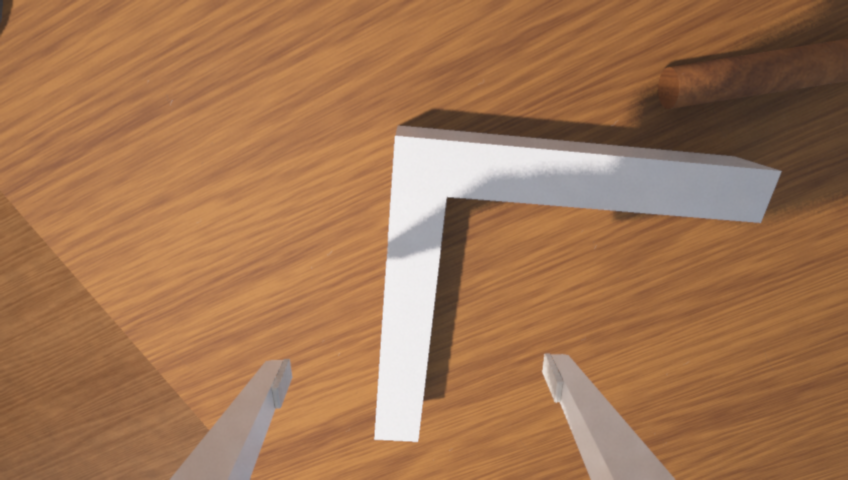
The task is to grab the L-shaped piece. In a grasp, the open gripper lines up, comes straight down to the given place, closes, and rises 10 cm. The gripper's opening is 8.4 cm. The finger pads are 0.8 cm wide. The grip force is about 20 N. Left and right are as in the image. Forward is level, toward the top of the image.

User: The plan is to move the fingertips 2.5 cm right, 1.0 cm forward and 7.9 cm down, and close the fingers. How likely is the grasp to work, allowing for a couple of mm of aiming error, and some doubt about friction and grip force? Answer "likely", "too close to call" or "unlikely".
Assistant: likely

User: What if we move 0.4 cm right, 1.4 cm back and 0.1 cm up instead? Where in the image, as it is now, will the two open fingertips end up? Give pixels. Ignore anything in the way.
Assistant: [305, 403] and [550, 398]

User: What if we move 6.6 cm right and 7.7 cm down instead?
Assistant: [464, 265] and [633, 262]

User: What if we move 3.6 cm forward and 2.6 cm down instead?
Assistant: [298, 237] and [533, 233]

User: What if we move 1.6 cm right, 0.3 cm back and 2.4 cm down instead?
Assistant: [349, 333] and [566, 328]

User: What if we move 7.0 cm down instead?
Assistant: [328, 272] and [503, 269]

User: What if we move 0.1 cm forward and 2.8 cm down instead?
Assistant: [309, 319] and [524, 315]

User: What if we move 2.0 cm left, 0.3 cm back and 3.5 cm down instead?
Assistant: [265, 320] and [472, 316]

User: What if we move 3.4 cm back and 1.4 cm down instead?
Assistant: [310, 417] and [524, 412]
